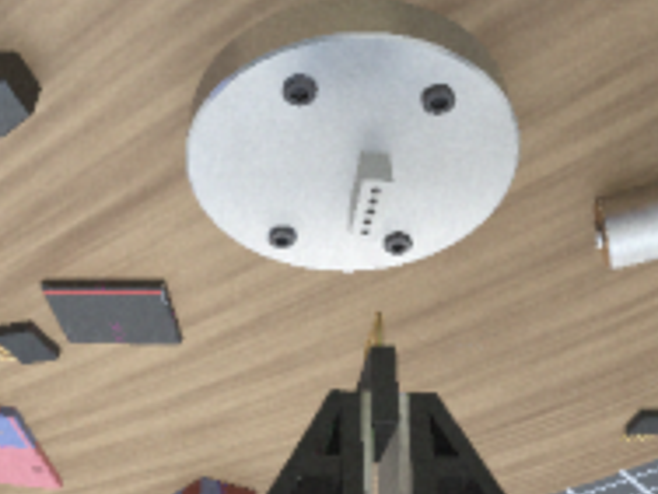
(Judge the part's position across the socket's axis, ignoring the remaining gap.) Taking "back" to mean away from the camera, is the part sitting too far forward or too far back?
too far back

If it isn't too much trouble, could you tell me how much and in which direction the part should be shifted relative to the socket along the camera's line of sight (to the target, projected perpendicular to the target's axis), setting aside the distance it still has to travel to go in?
2 mm toward the camera
